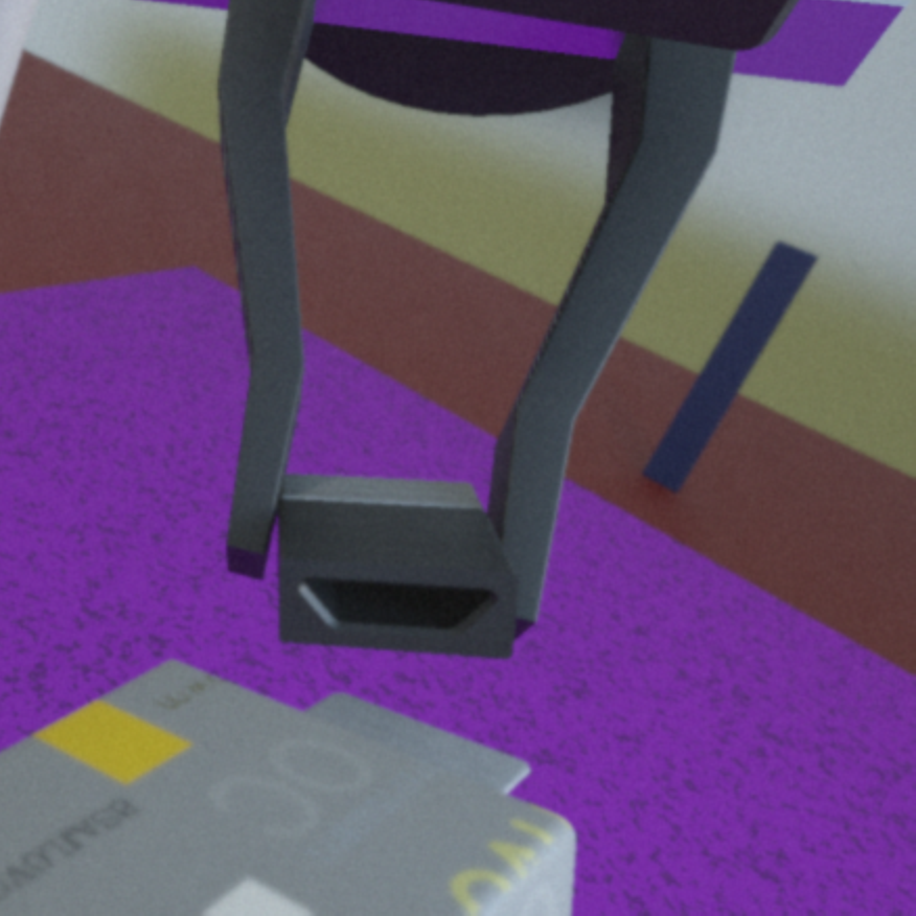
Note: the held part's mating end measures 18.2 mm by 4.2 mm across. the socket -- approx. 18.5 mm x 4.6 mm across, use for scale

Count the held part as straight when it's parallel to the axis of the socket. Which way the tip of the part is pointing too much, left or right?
It points too much to the right.

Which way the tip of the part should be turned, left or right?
It should be turned to the left.

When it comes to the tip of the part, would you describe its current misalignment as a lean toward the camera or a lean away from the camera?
Away

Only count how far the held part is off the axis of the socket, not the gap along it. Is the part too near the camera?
No

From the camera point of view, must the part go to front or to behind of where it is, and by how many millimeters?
To front, 4.2 mm

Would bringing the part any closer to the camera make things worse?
No
